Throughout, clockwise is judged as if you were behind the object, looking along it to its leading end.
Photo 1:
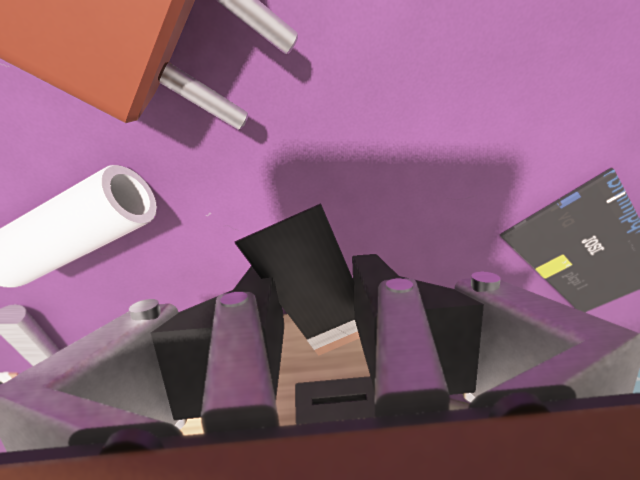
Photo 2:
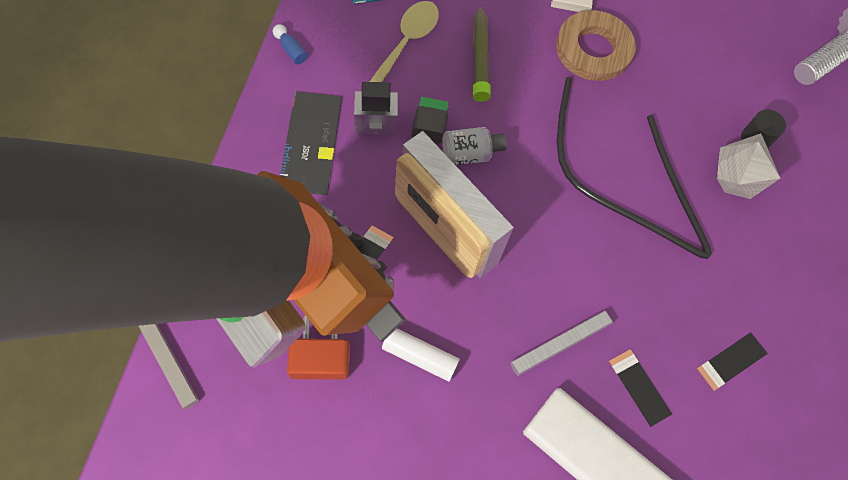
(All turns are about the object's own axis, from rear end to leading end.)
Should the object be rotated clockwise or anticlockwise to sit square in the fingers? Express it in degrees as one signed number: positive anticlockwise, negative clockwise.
-11.2
